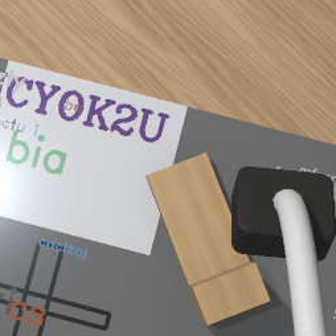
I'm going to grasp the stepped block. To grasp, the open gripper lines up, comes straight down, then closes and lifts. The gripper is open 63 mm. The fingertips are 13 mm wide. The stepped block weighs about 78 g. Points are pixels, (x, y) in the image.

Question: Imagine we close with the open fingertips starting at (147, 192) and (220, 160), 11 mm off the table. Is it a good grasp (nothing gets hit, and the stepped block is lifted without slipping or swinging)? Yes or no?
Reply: Yes
